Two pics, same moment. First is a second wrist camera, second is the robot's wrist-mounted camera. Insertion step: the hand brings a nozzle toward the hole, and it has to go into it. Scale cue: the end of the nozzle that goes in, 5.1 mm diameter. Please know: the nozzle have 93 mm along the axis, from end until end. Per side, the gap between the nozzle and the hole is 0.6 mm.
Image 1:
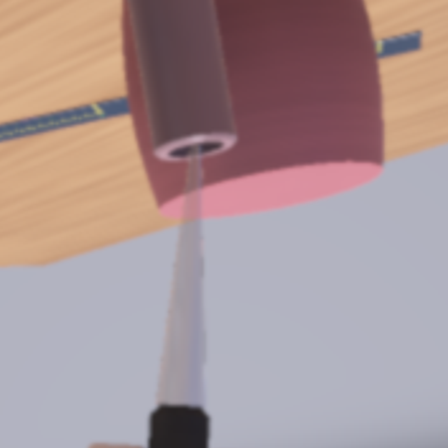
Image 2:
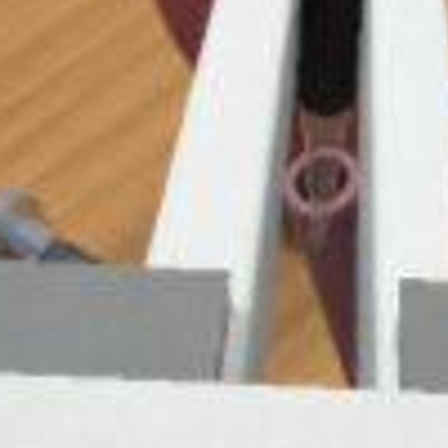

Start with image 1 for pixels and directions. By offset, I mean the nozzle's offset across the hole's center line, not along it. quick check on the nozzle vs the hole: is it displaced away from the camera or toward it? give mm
toward the camera, 10 mm
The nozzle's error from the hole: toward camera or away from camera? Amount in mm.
Toward camera, 10 mm.
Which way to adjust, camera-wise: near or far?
Far.
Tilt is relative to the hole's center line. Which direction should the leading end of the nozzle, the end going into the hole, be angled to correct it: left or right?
left
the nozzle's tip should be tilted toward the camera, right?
yes
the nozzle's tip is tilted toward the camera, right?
no
